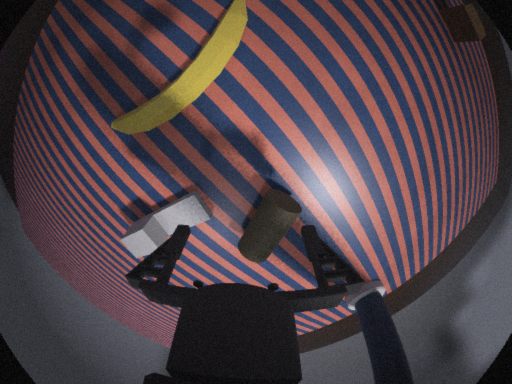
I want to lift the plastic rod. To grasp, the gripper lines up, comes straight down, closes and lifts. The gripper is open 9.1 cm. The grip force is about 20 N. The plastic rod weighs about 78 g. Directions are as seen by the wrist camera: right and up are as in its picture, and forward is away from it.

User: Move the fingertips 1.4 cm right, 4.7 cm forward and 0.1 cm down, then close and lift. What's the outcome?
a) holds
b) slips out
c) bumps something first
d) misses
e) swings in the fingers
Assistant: a

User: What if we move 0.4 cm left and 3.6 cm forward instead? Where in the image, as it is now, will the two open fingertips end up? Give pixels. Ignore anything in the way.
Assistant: (198, 221) and (288, 222)

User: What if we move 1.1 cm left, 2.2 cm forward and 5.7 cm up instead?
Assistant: (187, 164) and (283, 162)

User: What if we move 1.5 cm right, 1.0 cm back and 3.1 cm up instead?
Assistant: (203, 191) and (323, 190)

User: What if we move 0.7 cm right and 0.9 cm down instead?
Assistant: (198, 240) and (308, 240)
